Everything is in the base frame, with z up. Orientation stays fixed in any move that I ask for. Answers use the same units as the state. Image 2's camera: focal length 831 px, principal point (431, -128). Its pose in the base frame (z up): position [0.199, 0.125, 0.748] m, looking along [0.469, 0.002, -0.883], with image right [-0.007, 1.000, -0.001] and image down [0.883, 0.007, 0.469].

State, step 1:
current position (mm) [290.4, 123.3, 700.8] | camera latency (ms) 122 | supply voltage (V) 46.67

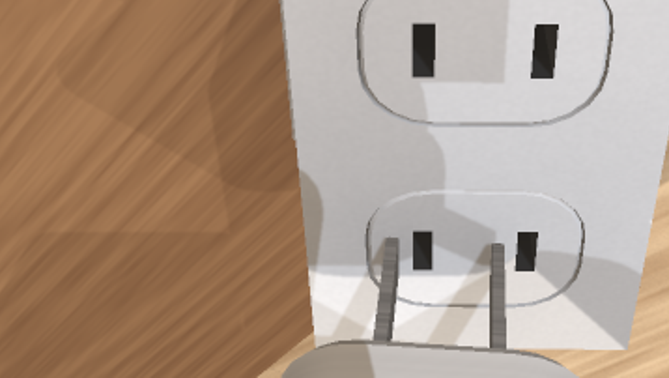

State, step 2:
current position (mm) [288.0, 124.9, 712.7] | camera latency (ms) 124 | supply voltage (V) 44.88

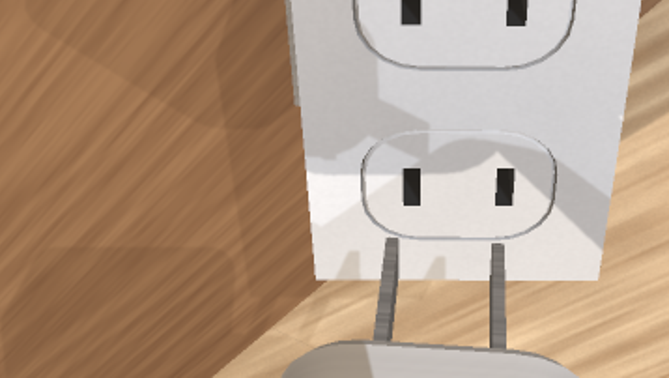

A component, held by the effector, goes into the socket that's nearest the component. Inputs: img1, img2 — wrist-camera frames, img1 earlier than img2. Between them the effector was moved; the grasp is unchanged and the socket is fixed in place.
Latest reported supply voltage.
44.88 V
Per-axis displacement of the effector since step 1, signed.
[-2.4, 1.6, 11.9]
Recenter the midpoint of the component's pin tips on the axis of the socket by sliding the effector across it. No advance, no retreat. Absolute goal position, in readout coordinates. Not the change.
[290.4, 126.9, 712.7]
